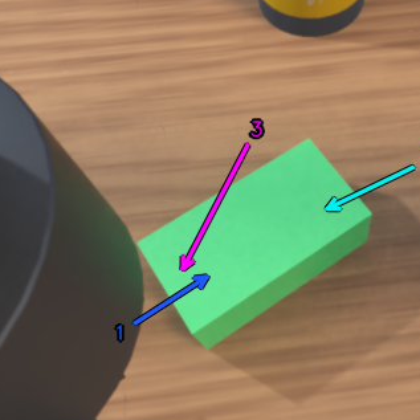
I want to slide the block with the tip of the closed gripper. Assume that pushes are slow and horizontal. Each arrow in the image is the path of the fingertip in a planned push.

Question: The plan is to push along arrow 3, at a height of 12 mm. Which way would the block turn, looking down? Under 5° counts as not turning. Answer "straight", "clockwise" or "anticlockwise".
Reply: anticlockwise
